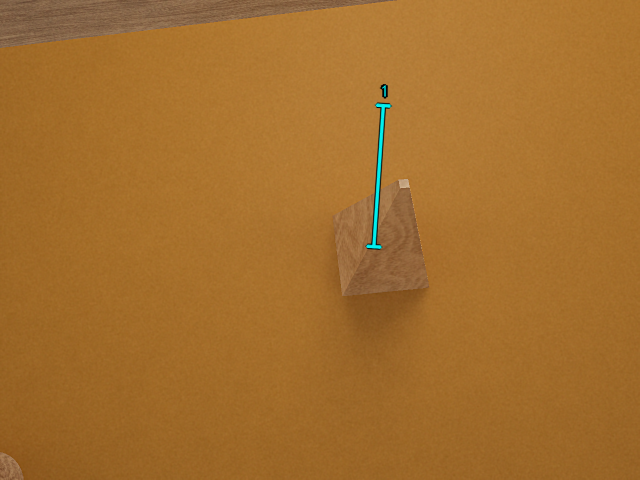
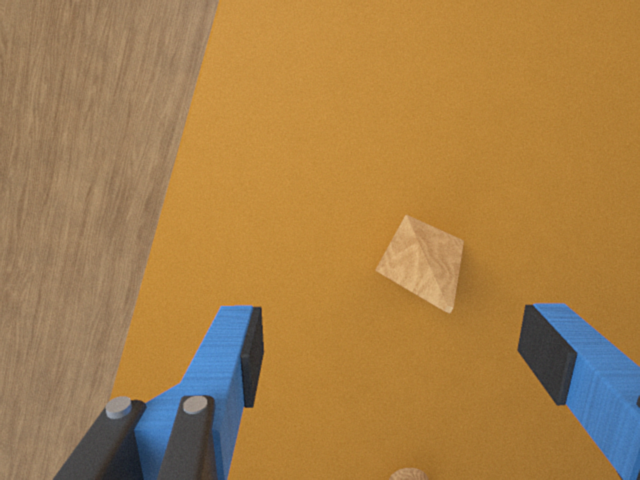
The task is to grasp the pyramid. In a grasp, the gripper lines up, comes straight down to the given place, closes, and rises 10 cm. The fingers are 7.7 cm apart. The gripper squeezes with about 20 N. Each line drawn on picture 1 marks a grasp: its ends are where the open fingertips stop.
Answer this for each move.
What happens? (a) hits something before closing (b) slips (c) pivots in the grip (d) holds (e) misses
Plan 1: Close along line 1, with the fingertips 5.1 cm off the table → d
